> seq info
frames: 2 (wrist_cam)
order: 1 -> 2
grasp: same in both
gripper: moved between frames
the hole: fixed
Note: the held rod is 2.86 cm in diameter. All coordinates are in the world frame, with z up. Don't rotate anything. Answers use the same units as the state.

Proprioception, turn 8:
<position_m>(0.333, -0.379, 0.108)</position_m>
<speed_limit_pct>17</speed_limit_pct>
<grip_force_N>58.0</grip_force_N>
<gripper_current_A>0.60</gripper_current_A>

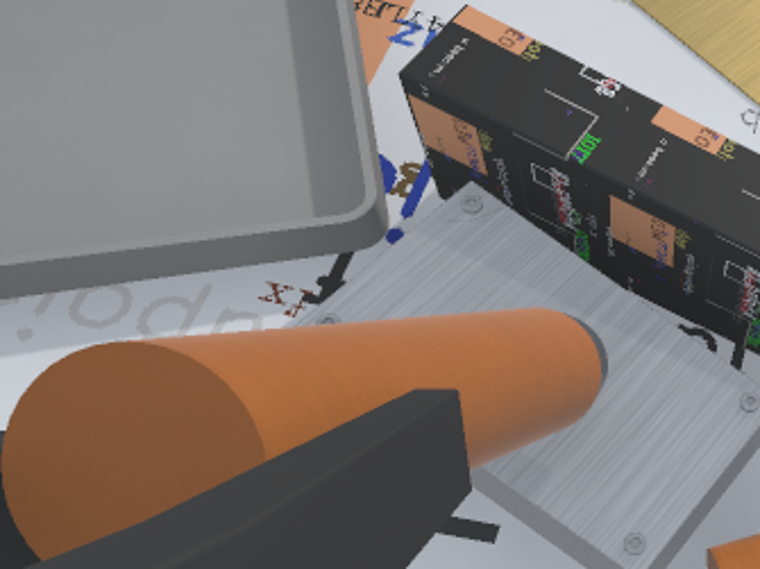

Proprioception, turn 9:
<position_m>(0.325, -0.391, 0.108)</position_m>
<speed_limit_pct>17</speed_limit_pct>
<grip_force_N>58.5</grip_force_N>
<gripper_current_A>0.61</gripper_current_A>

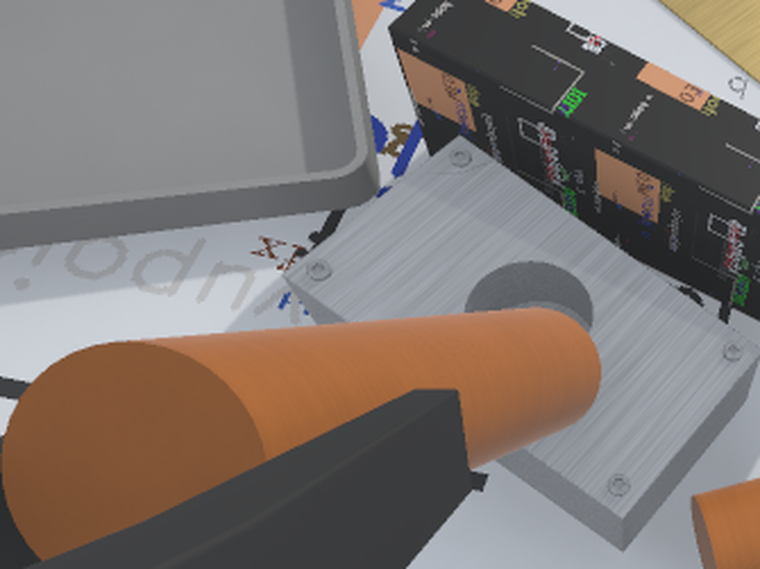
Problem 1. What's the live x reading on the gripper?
0.325 m
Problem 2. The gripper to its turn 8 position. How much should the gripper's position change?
(0.008, 0.012, 0.000)
